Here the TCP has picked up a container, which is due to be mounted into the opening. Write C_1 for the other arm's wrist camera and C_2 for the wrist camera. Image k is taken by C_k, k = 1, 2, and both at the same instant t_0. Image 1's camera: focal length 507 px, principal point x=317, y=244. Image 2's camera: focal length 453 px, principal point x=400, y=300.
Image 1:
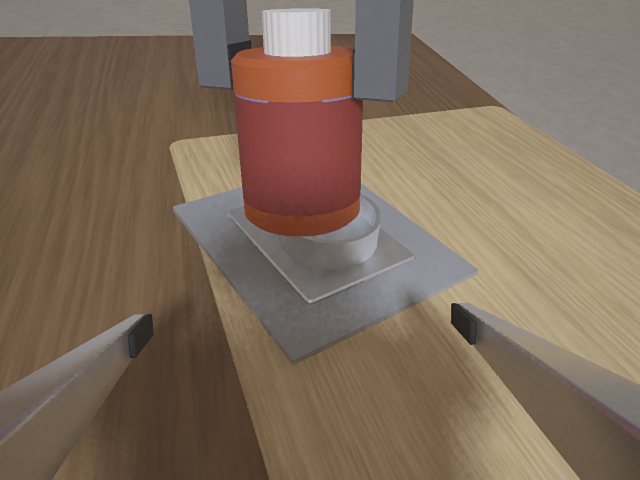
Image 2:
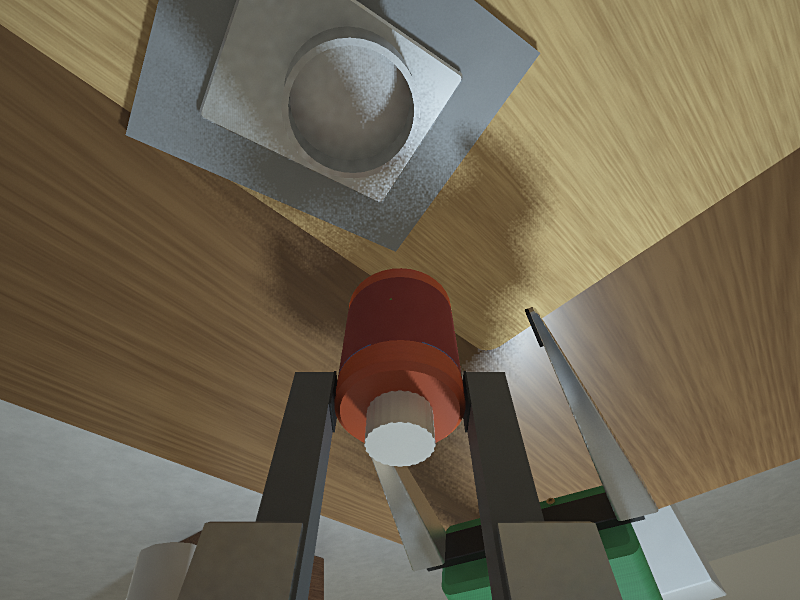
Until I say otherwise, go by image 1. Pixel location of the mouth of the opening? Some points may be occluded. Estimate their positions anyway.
x=330, y=212
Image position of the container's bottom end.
x=302, y=213
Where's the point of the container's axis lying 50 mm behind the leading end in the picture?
x=298, y=71
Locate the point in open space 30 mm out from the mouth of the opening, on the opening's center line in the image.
x=334, y=161
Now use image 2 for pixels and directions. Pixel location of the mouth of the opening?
x=352, y=115
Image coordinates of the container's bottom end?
x=399, y=308
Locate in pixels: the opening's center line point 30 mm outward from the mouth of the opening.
x=357, y=148
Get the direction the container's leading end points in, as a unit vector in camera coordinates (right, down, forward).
[0.00, -0.58, 0.81]
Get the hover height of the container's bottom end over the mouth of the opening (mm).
42.5 mm
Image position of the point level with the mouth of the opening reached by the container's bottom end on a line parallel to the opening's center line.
x=388, y=248
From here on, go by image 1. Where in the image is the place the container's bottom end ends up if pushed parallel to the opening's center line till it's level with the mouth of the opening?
x=299, y=297
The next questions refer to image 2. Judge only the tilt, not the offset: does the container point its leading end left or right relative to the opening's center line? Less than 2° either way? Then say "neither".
right
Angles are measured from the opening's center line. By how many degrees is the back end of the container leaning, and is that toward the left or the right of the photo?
6°, toward the left.
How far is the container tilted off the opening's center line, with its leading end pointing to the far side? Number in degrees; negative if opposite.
+8
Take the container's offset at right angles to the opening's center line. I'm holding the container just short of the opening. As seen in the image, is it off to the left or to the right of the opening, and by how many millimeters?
To the right, 5.7 mm
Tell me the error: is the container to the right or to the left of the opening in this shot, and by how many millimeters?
To the right, 5.7 millimeters
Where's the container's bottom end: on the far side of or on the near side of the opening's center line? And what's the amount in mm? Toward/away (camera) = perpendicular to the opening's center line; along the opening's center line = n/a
far side, 65.9 mm
